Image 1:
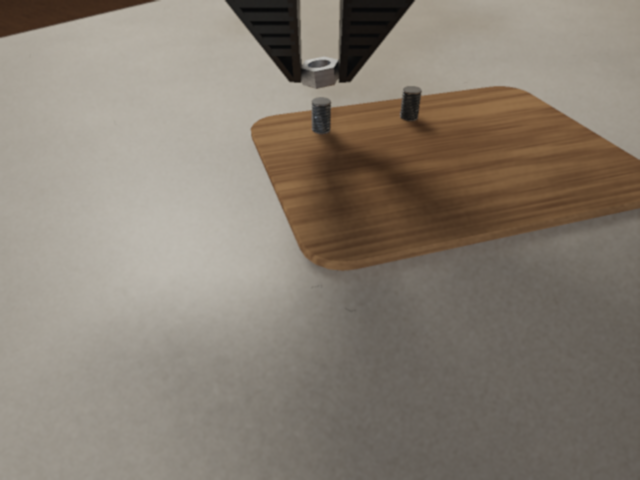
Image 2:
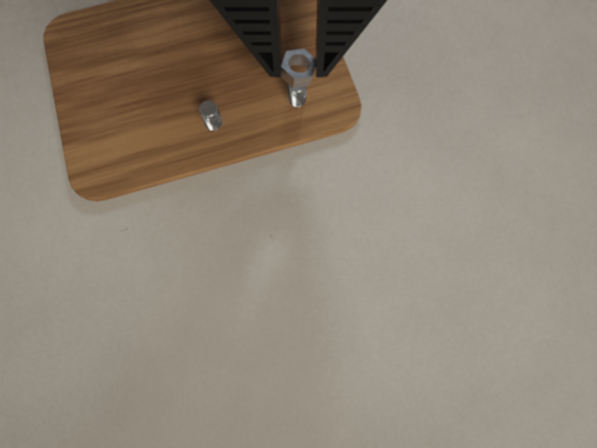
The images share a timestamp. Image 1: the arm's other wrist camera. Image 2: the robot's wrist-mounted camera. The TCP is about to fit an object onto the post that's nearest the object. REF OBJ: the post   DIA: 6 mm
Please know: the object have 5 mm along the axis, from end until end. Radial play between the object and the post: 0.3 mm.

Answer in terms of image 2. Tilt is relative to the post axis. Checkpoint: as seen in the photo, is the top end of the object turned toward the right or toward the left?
right

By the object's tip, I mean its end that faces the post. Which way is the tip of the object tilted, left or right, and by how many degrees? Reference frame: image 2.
Left, 6 degrees
